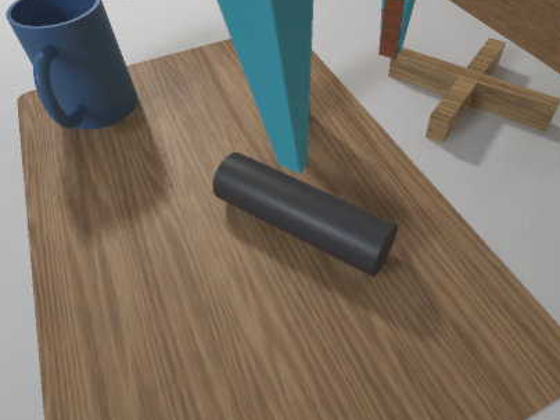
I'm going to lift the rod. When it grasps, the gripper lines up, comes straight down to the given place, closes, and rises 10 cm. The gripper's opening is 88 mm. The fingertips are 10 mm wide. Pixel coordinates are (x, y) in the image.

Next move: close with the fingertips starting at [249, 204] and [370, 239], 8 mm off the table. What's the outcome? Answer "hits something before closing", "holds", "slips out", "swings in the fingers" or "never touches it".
hits something before closing
